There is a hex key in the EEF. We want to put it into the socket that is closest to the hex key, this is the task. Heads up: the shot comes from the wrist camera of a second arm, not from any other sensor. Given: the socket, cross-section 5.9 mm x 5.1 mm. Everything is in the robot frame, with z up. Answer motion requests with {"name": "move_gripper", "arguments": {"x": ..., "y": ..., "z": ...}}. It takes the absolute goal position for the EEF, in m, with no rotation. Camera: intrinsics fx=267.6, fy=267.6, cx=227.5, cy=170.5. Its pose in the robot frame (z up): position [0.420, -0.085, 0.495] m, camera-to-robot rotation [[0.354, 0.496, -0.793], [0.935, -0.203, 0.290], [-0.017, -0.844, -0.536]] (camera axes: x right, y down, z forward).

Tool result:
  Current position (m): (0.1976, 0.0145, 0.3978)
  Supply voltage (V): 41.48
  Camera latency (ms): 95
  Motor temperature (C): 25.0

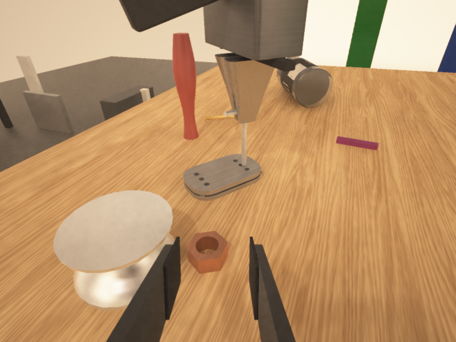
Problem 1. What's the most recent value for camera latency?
95 ms

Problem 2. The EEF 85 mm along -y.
{"name": "move_gripper", "arguments": {"x": 0.1976, "y": -0.0705, "z": 0.3978}}
